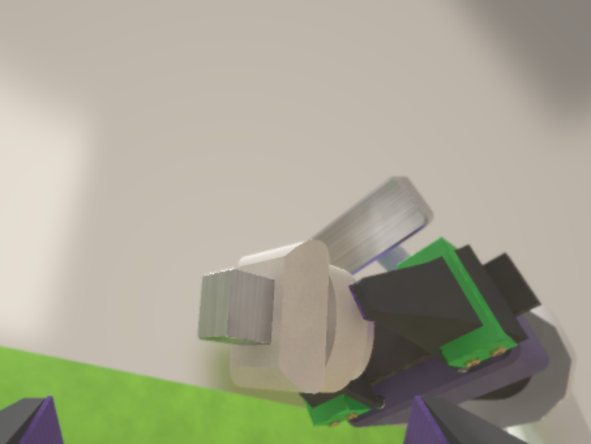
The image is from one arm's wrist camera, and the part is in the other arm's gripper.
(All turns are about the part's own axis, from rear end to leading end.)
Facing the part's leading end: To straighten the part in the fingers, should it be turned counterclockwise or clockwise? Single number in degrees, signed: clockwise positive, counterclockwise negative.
-27
